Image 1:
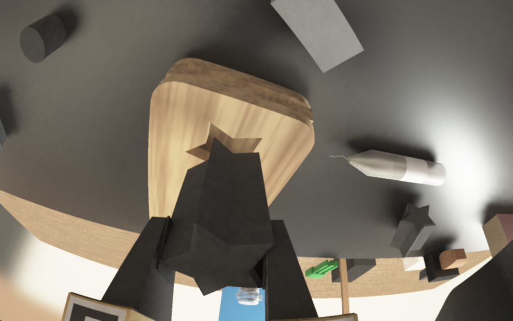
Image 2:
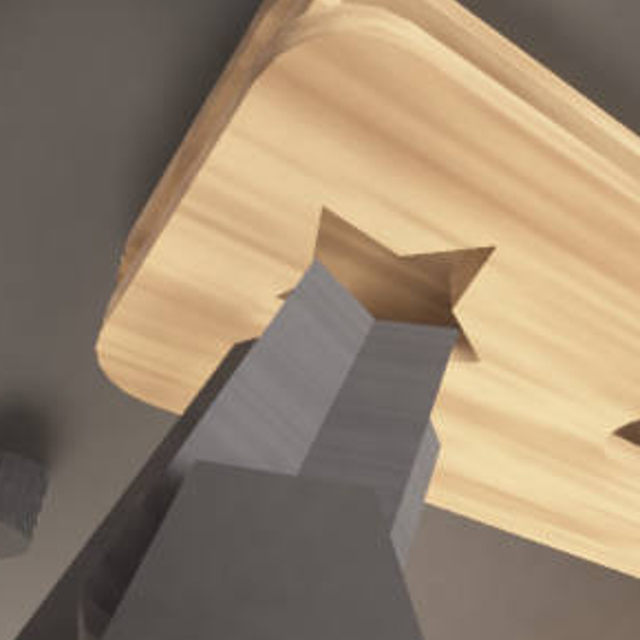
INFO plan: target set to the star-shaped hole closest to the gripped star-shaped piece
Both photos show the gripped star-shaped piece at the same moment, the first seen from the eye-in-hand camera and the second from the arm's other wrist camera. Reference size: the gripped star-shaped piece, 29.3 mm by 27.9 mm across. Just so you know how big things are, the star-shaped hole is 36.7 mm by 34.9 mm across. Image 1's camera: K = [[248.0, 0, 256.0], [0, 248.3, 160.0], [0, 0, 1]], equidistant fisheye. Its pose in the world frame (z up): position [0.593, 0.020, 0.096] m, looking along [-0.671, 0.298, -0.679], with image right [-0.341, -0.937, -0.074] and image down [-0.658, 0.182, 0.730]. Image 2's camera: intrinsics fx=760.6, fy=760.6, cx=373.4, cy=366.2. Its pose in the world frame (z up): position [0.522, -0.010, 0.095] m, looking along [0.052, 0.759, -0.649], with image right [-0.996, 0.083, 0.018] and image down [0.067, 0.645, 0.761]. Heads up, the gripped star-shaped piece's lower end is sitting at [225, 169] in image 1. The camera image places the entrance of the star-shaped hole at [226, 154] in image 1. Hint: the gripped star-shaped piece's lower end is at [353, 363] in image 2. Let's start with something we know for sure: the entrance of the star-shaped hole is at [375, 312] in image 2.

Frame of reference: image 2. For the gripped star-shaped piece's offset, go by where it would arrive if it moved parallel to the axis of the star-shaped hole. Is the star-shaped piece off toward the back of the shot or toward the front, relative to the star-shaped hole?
Toward the front
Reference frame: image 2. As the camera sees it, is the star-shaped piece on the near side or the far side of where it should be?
the near side
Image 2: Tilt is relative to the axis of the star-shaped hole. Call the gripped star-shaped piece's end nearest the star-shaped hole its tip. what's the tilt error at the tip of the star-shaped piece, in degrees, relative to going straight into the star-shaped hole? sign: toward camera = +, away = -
-12.9°
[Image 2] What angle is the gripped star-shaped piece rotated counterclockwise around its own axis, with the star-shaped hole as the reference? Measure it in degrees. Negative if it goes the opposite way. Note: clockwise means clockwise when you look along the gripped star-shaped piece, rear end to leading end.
-3.0
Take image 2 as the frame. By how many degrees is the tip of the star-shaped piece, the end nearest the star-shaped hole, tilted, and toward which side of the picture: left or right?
16.6° to the right
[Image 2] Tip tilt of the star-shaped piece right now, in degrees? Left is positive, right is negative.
-16.6°
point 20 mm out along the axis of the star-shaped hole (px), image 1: [218, 191]
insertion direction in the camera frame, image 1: [0.07, -0.73, 0.68]
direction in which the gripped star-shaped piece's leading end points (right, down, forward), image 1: [-0.06, -0.46, 0.88]
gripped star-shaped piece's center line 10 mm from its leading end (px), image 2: [328, 413]
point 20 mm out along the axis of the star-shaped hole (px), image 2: [378, 431]
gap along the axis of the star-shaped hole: 11.8 mm
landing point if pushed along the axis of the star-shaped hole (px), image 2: [353, 297]
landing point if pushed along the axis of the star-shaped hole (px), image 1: [230, 149]
